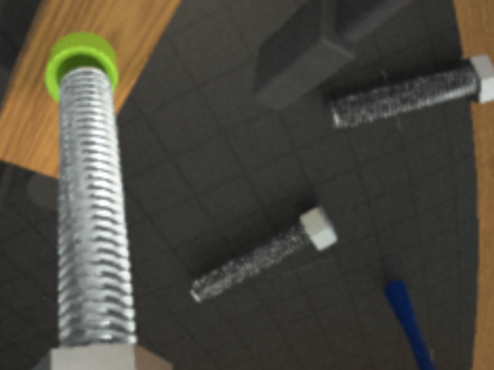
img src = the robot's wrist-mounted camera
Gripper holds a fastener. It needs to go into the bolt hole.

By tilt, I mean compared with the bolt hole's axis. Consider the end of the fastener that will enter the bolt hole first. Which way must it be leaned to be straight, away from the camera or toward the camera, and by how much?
Away from the camera, 10°

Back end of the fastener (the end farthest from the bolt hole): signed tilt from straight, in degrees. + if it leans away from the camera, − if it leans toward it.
10°

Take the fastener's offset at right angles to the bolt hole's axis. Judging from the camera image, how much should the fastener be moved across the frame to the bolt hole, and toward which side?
1.5 mm toward the left

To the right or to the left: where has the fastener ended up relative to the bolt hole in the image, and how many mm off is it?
To the right, 1.5 mm

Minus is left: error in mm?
1.5 mm

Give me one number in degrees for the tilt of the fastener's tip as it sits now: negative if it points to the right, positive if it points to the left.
+3°

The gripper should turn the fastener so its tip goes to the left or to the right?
So the tip goes to the right.

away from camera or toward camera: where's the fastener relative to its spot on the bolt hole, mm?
toward camera, 2.4 mm

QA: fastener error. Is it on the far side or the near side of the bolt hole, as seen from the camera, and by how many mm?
Near side, 2.4 mm
